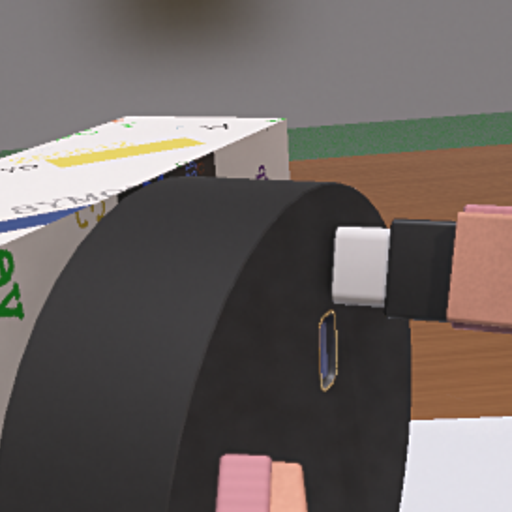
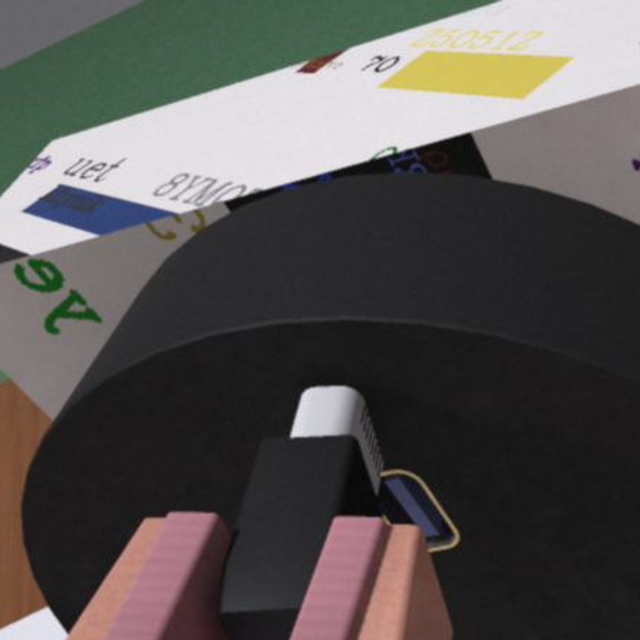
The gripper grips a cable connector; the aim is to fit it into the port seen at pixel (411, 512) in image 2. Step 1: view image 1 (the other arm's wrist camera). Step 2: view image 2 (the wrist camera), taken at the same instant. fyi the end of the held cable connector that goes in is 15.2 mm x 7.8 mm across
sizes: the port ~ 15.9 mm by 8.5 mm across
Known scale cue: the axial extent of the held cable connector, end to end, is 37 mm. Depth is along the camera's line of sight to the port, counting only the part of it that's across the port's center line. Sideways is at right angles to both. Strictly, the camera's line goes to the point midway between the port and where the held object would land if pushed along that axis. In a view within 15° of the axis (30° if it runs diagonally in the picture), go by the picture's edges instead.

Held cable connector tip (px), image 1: [338, 265]
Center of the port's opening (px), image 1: [328, 350]
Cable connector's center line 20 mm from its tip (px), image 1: [436, 270]
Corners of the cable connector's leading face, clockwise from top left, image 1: [335, 226], [345, 226], [340, 302], [330, 304]
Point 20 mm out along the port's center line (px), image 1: [418, 361]
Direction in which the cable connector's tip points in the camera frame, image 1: [-0.95, -0.12, 0.30]
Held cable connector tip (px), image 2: [343, 431]
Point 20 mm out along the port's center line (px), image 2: [378, 621]
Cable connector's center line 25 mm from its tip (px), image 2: [310, 575]
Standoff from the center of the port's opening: 2.5 mm
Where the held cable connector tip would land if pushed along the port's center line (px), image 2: [348, 418]
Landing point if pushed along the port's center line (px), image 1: [326, 264]
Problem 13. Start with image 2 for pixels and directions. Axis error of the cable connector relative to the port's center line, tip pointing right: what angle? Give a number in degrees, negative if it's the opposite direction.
-5
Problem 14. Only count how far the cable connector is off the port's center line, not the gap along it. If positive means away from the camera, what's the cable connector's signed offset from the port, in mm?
-14.3 mm
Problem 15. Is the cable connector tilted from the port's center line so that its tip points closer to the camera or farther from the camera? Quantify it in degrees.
Farther, 4°
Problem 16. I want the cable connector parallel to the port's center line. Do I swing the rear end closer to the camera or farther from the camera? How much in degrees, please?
Farther, 4°
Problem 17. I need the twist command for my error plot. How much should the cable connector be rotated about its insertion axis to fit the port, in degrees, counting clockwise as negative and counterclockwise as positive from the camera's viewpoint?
17°
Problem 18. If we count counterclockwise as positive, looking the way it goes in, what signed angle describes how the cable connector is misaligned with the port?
-17°
